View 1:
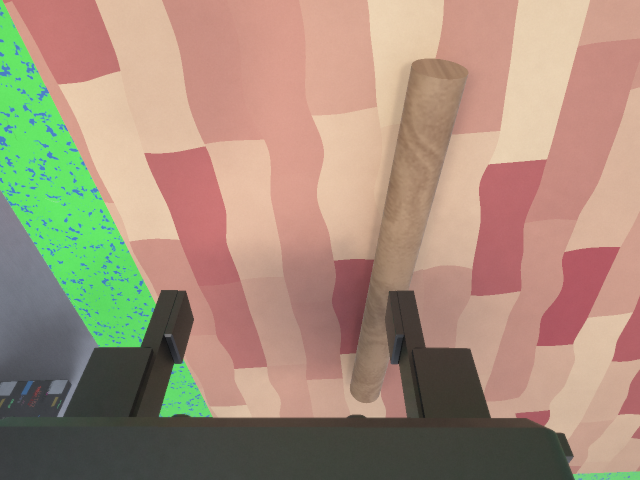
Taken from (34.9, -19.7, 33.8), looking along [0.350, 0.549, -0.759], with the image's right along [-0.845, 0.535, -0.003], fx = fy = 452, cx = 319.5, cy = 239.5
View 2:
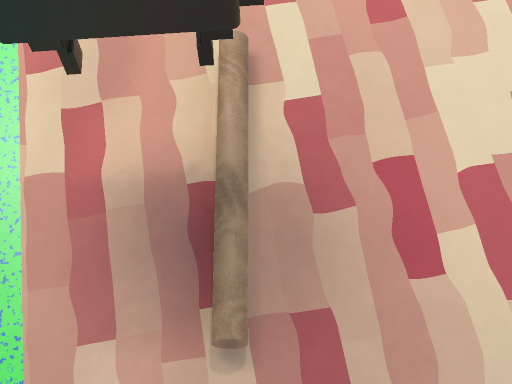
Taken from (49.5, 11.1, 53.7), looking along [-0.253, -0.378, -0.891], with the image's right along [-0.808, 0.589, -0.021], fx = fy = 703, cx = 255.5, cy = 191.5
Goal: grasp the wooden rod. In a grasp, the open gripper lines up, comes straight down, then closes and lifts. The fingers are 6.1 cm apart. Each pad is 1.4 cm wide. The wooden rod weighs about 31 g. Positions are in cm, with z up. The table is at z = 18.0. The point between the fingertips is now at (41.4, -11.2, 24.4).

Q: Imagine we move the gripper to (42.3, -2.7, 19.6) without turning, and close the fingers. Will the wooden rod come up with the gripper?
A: No
